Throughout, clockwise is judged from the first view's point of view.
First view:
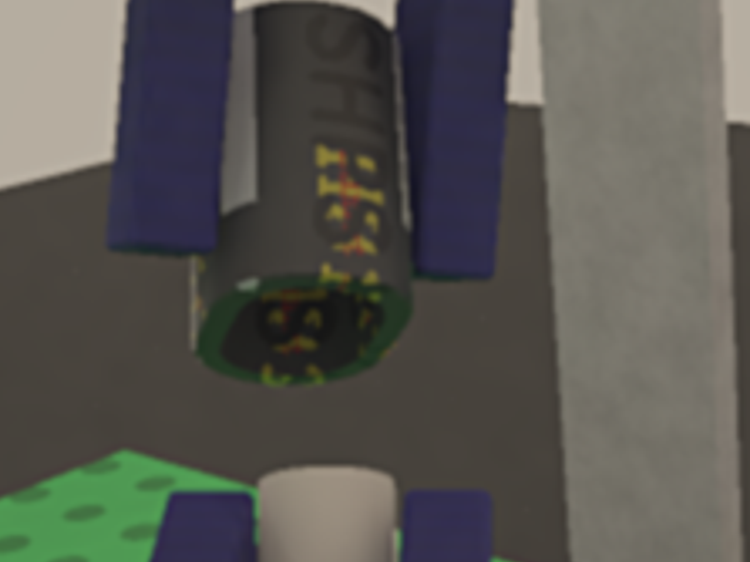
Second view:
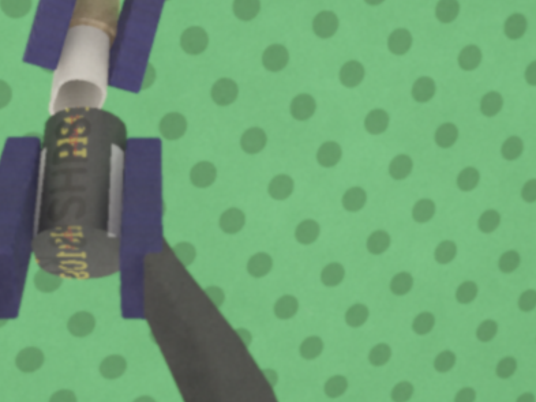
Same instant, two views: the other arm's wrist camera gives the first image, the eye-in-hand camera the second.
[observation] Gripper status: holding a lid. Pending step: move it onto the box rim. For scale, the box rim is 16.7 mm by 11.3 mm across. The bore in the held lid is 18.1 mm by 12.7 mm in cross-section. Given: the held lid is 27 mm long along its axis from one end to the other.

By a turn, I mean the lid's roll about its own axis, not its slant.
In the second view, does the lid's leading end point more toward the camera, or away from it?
away
